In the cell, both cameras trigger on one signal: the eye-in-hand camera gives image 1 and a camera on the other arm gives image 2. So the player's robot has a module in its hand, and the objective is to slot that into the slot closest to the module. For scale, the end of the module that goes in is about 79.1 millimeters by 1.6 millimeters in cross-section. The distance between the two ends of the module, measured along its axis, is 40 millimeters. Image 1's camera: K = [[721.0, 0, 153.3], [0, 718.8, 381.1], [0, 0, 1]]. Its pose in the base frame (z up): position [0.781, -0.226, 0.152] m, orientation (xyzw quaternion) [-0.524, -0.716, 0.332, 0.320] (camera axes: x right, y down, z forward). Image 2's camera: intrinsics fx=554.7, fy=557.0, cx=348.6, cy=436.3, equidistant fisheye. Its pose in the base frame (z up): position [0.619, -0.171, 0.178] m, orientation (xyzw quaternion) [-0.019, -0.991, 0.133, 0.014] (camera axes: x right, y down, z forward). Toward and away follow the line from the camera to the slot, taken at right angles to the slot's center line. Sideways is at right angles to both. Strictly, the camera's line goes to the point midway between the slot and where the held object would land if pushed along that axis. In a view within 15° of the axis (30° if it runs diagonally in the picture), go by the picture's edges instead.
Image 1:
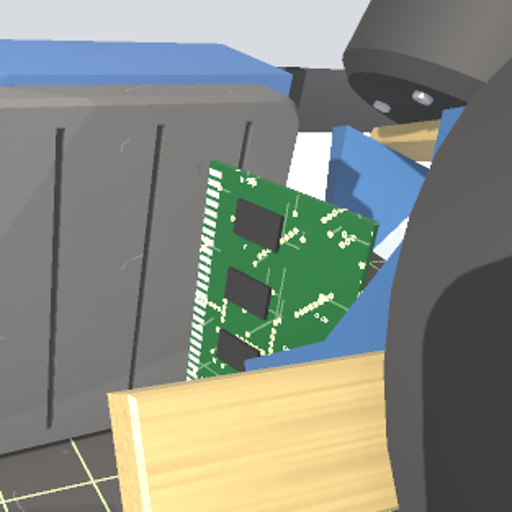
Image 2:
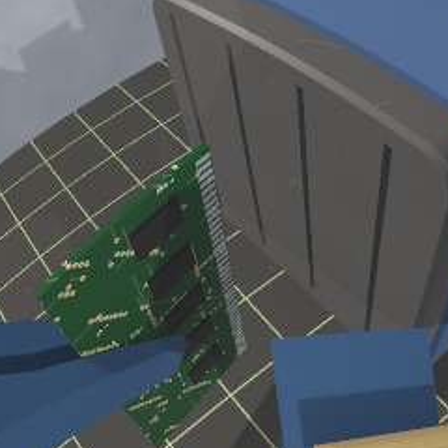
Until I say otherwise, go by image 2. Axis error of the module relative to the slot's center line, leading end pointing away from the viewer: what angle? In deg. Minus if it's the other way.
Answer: 9
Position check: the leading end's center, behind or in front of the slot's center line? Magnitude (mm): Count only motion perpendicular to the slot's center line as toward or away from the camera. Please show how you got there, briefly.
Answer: Image 2: leading end at (229, 268), slot at (307, 209)
Image 1: leading end at (192, 336), slot at (143, 286)
Let g be the gap along the axis, d the offset away from image 2's camera, and s the offset downward in image 2
s ≈ 0.0 mm
In image 2 it looks 22.7 mm out along the axis: 0.92 g + 0.39 d = 22.7
In image 1 it looks 0.0 mm across the axis (right is positive): -0.97 d + 0.25 s = 0.0
Solving: g = 24.7 mm, d = 0.0 mm
Answer: 0.0 mm
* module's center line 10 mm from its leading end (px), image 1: (221, 355)
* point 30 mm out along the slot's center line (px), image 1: (204, 348)
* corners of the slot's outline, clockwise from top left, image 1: (156, 131), (164, 130), (132, 406), (125, 408)
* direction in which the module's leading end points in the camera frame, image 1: [-0.60, -0.46, 0.65]
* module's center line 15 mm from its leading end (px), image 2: (186, 311)
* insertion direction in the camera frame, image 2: [0.72, -0.67, 0.20]
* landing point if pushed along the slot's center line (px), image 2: (307, 209)
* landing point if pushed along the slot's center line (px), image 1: (143, 286)
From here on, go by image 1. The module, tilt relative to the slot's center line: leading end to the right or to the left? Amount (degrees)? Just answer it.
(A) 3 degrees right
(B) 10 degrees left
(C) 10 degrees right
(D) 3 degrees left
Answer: B
